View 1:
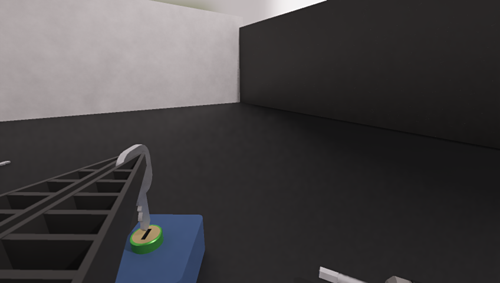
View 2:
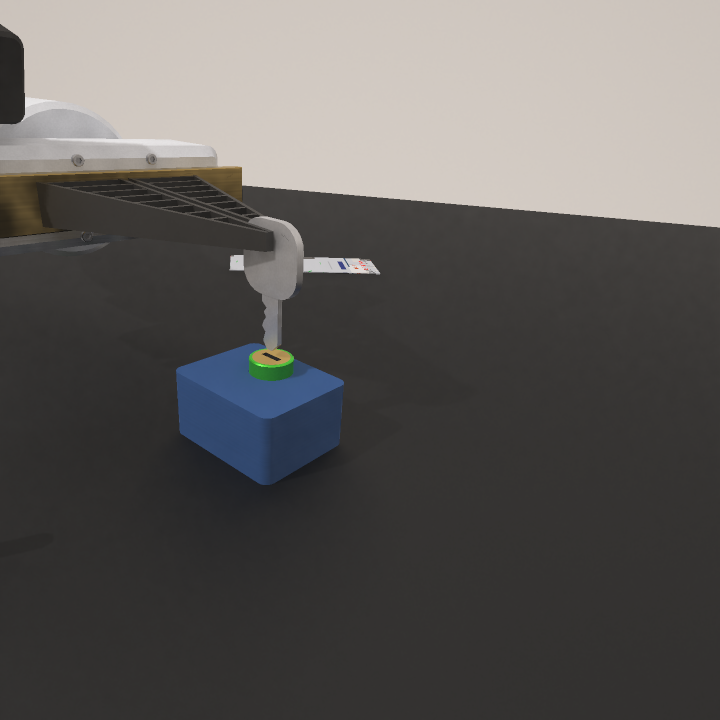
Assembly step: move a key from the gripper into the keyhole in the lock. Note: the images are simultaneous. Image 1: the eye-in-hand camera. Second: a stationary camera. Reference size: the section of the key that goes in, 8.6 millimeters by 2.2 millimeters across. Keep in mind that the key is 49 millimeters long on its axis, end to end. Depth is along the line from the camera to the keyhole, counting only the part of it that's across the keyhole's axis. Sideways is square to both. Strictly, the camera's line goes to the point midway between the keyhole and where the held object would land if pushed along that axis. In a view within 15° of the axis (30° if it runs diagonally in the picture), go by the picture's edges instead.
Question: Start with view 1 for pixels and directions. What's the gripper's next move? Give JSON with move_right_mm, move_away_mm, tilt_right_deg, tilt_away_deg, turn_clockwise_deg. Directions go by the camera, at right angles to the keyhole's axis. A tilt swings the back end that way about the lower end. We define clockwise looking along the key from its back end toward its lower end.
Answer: {"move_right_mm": -0.1, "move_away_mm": 0.1, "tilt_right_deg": 0, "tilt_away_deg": 0, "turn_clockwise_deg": 0}
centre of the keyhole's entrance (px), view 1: (146, 234)
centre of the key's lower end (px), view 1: (145, 229)
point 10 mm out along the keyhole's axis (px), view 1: (143, 219)
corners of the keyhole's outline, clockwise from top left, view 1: (147, 228), (151, 228), (144, 239), (140, 239)
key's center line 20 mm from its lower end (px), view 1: (140, 198)
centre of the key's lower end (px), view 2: (271, 349)
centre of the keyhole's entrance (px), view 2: (271, 356)
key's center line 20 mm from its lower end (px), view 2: (271, 299)
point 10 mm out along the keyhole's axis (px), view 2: (271, 332)
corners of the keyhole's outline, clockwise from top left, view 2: (261, 354), (265, 352), (281, 359), (277, 361)
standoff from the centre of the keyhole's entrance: 3.2 mm
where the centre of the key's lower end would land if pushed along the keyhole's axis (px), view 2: (271, 356)
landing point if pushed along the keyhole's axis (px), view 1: (146, 234)

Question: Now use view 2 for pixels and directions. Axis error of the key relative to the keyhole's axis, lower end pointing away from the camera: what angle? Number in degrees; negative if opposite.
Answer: 0

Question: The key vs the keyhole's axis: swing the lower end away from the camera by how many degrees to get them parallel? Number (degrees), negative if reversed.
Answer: 0
